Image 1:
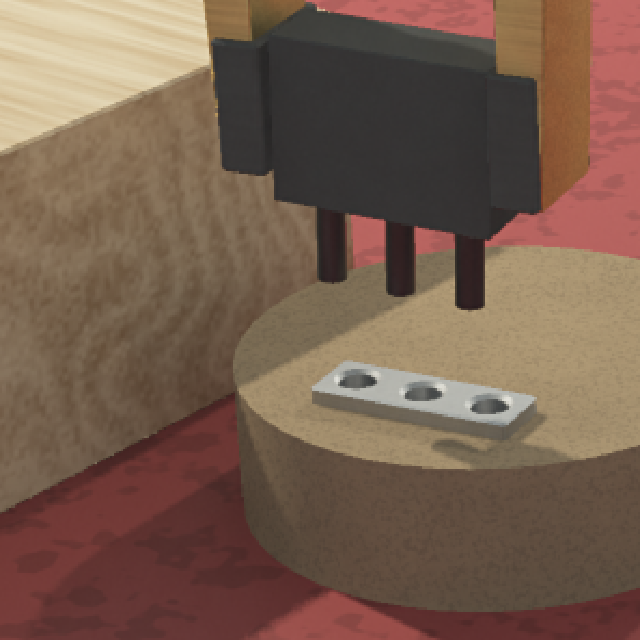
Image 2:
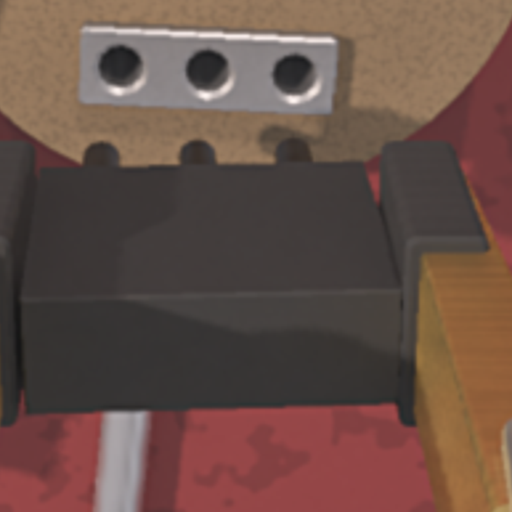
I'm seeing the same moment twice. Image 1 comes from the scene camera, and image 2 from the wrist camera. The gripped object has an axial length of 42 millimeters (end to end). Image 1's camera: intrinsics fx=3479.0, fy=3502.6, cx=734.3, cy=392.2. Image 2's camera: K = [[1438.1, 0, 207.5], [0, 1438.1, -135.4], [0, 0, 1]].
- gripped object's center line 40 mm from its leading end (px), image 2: (212, 341)
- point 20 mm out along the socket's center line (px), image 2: (207, 137)
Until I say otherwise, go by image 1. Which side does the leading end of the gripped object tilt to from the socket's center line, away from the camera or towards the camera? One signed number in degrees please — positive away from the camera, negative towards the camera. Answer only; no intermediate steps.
+1
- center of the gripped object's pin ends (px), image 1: (400, 290)
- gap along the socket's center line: 18.7 mm
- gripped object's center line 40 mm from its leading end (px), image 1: (396, 51)
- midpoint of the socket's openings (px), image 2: (207, 73)
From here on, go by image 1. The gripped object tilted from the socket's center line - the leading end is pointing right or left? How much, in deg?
left, 2 deg
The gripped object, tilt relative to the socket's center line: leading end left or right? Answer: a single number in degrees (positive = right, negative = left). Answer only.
-2
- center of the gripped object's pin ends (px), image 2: (197, 156)
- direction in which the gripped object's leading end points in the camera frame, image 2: [-0.04, -0.26, 0.96]
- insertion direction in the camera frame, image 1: [0.01, 0.90, 0.43]
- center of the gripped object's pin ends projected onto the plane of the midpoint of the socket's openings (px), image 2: (198, 94)
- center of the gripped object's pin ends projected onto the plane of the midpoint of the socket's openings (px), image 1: (406, 398)
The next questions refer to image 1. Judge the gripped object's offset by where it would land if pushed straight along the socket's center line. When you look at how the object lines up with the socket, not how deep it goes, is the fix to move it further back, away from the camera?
Yes
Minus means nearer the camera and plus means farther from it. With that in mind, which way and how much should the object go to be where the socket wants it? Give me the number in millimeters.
+2.3 mm
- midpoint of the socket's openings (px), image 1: (423, 391)
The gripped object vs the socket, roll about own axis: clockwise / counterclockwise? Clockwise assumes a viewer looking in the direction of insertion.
counterclockwise
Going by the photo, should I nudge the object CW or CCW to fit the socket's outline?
Nudge it 3° CW.
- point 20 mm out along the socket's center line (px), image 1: (416, 276)
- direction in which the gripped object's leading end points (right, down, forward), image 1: [-0.03, 0.89, 0.45]
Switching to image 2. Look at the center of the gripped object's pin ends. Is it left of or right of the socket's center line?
left
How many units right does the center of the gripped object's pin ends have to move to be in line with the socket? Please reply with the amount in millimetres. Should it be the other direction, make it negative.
+1.3
